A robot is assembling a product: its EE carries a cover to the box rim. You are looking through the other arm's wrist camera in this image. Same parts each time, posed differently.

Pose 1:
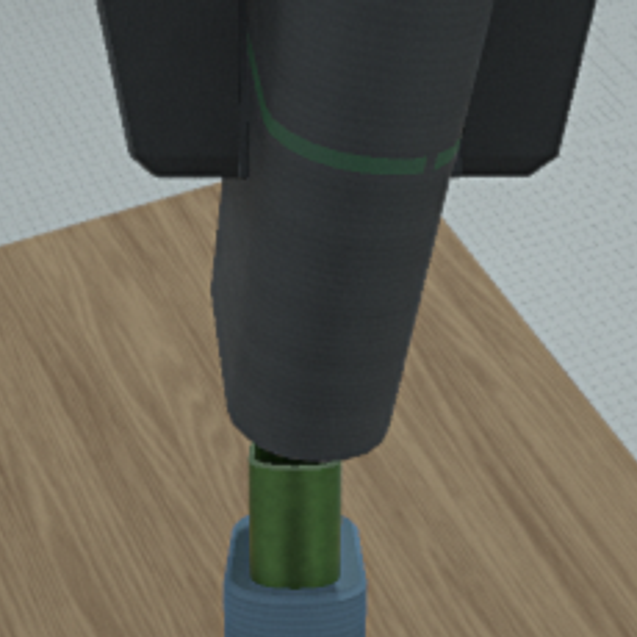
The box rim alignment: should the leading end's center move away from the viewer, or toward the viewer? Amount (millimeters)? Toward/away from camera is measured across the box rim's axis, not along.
away, 2.6 mm
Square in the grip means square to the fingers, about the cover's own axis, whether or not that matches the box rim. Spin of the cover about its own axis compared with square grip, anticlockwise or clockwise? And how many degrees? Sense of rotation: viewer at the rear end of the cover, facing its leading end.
clockwise, 1°
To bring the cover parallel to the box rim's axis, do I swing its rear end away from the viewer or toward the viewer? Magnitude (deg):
away, 25°
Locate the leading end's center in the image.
[295, 354]
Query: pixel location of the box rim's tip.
[295, 438]
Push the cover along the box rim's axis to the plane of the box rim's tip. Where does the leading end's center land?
[295, 445]

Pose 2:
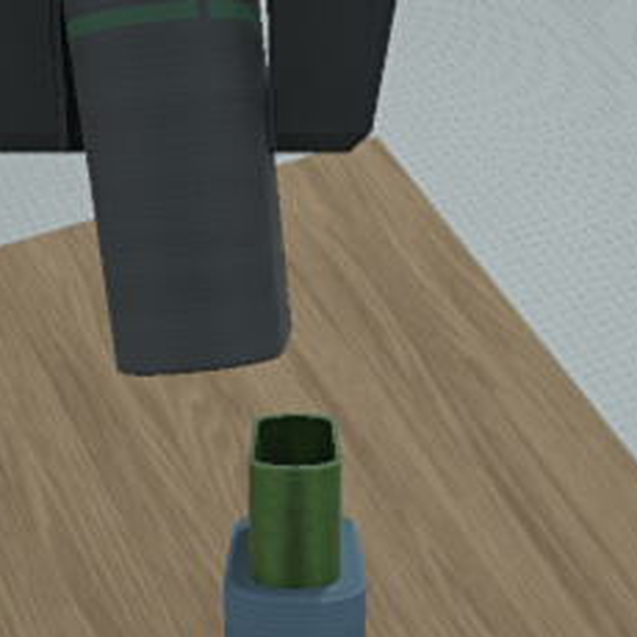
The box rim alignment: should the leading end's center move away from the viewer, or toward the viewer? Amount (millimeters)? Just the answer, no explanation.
away, 2.2 mm
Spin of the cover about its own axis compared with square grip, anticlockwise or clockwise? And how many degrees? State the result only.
clockwise, 2°
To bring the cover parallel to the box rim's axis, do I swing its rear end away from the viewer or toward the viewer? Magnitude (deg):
toward, 2°
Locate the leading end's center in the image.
[211, 351]
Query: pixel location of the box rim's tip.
[295, 438]
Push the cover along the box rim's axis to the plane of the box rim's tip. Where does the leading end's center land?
[213, 444]

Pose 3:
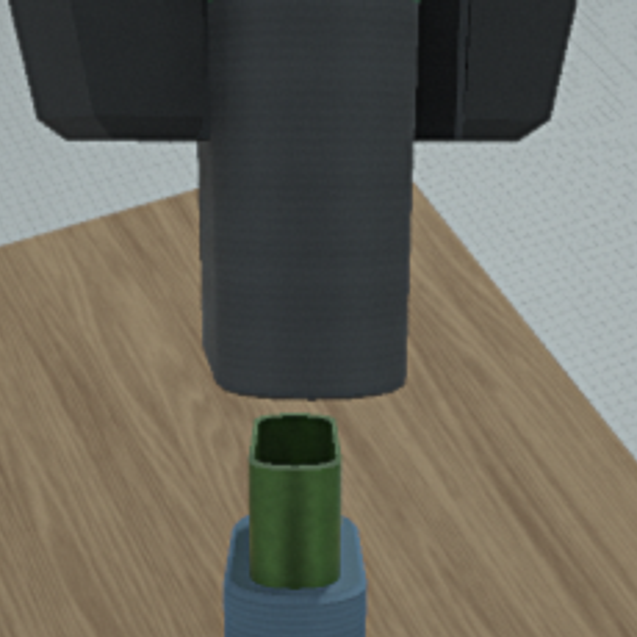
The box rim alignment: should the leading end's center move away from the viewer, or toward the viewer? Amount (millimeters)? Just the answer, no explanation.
away, 14.1 mm
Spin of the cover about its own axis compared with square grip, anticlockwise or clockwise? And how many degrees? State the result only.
clockwise, 18°
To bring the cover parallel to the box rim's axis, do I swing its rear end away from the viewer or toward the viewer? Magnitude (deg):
0°
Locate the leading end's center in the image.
[296, 366]
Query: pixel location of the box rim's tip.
[295, 438]
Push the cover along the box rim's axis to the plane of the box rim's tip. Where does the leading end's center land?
[296, 479]

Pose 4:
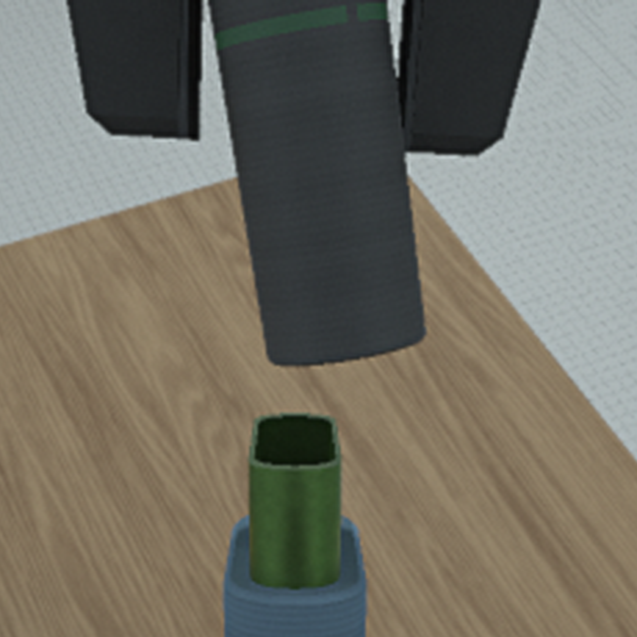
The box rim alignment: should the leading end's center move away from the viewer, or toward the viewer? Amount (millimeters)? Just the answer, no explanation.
toward, 2.6 mm
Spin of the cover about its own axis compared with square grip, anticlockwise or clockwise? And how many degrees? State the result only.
0°
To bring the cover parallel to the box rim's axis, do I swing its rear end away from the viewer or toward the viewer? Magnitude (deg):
0°
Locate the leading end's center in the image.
[344, 336]
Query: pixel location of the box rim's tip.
[295, 438]
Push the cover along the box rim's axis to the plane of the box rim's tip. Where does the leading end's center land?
[342, 432]
